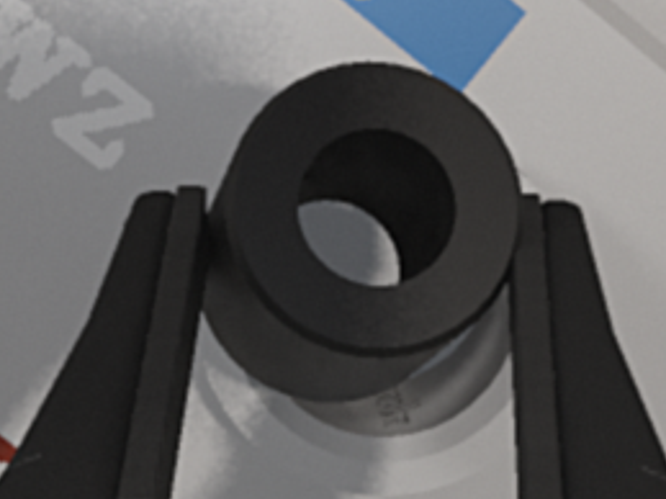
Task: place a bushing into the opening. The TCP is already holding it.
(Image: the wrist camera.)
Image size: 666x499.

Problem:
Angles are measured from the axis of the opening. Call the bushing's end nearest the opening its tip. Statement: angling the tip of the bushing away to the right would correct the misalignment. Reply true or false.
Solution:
true
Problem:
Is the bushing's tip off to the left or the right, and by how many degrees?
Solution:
The left, 5°
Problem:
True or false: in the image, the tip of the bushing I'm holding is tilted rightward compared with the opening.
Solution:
False
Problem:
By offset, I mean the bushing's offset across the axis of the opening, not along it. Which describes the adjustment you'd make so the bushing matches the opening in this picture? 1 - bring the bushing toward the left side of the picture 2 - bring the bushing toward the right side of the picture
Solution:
2
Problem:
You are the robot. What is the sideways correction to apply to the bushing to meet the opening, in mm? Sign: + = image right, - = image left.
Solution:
+3.9 mm
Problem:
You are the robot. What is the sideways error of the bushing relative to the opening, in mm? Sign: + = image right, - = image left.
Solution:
-3.9 mm
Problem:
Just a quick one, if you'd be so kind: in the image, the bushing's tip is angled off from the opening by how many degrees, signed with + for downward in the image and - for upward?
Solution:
+20°
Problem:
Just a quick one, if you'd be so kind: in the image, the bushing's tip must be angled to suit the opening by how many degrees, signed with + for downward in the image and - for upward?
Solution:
-20°
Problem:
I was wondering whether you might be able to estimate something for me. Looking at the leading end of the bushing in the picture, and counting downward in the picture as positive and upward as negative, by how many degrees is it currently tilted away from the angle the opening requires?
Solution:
+20°
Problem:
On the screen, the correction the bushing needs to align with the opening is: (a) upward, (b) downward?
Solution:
(b) downward
